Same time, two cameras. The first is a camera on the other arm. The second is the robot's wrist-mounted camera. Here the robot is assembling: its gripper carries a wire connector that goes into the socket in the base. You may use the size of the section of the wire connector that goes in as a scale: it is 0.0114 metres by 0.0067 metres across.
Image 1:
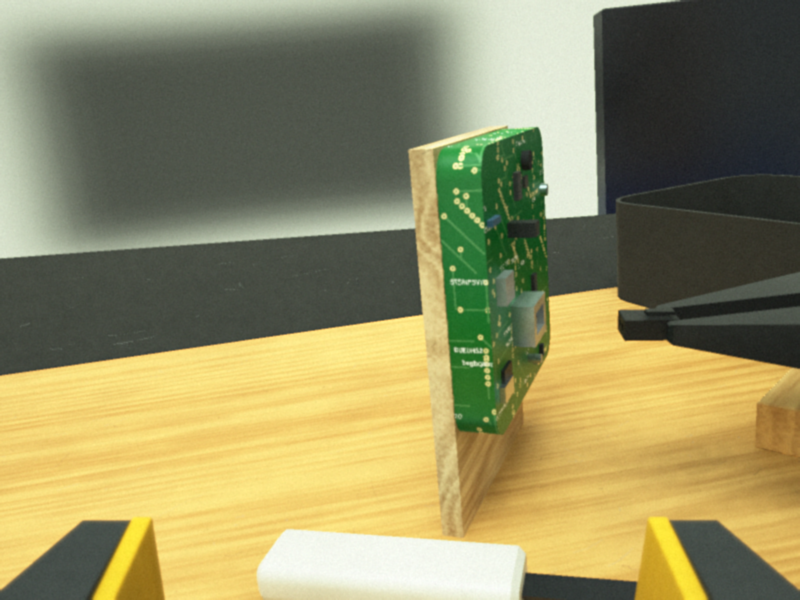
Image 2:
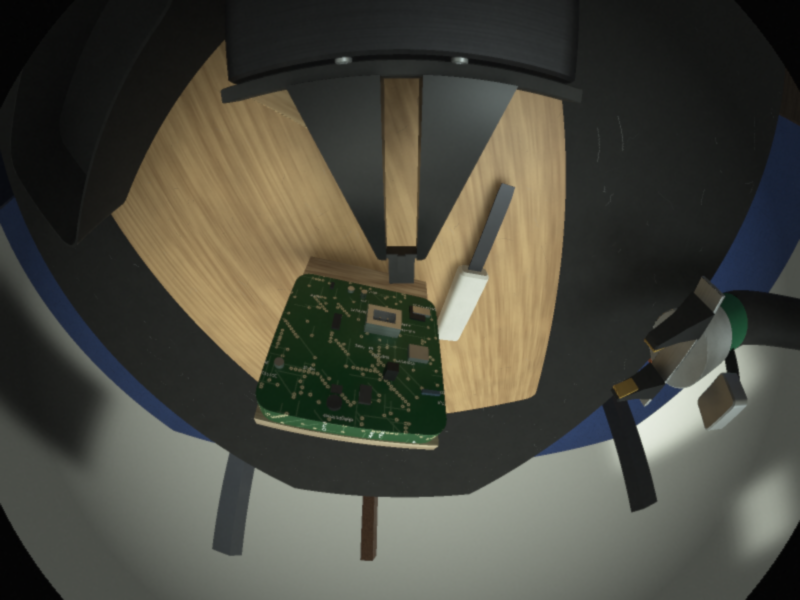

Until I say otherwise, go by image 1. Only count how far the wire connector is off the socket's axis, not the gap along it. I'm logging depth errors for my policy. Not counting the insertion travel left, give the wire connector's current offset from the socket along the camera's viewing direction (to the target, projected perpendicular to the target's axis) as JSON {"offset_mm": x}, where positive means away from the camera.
{"offset_mm": -1.4}

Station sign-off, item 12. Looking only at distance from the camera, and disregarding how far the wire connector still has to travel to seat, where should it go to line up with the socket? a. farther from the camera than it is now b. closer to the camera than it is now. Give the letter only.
a

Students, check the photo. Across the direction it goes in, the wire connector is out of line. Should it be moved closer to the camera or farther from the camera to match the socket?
Farther

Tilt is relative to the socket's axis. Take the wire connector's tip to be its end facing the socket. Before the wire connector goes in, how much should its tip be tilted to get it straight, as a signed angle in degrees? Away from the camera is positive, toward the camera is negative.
+16°

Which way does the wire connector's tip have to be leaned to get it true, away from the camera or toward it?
Away

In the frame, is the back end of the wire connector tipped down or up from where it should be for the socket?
up

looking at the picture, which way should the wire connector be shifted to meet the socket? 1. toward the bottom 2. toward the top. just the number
2

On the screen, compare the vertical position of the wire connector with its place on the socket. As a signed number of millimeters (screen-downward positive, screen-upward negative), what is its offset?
+1.5 mm
